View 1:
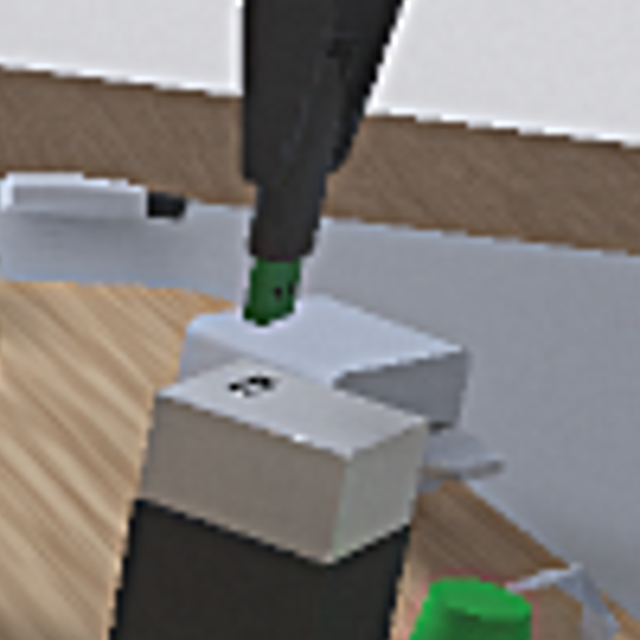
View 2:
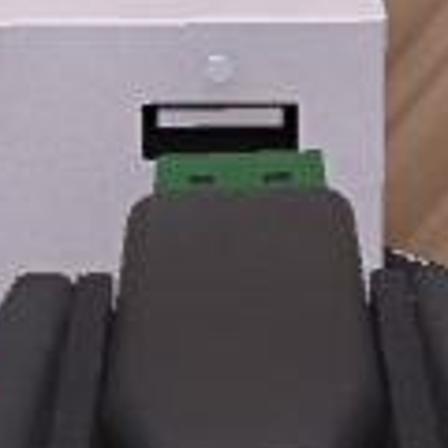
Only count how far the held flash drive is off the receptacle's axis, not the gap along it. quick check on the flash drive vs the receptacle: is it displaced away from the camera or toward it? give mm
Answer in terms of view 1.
away from the camera, 1.6 mm
